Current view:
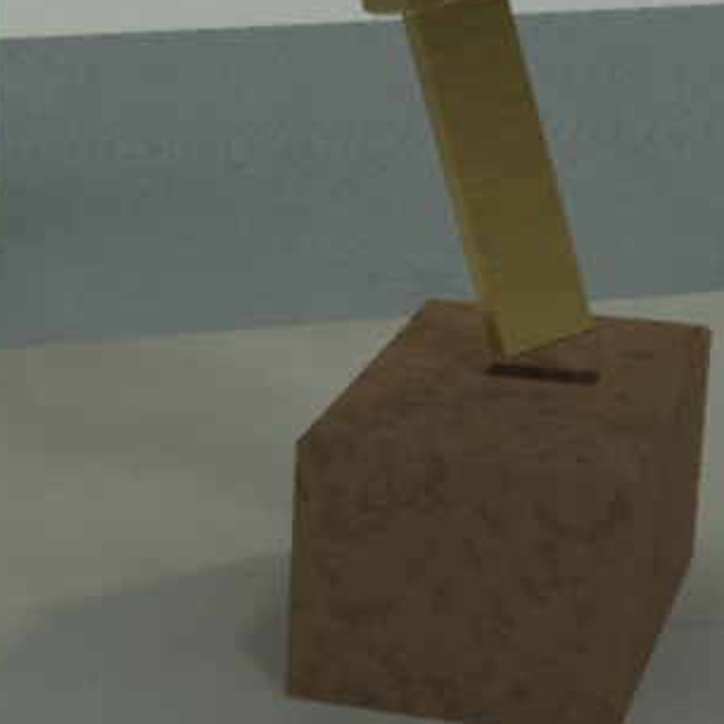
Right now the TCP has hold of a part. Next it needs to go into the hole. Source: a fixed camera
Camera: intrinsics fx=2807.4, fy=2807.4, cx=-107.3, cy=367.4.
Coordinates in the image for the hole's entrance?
(540, 373)
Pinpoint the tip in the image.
(543, 343)
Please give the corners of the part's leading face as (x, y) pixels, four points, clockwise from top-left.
(496, 355), (578, 327), (591, 331), (508, 358)
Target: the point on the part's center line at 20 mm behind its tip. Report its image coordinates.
(508, 210)
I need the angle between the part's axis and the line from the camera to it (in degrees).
78
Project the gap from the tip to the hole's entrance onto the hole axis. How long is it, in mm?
5.4 mm
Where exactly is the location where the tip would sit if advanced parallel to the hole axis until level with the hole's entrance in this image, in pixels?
(541, 379)
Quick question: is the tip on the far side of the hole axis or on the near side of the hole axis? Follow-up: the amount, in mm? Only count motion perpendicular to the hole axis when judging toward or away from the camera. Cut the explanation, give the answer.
3.4 mm to the near side
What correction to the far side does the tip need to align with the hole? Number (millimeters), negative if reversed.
+3.4
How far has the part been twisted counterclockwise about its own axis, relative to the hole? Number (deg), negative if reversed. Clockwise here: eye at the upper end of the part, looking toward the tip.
+34
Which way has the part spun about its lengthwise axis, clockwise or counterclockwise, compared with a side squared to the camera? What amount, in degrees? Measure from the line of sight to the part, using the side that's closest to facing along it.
20° counterclockwise
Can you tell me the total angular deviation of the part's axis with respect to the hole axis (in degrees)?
18
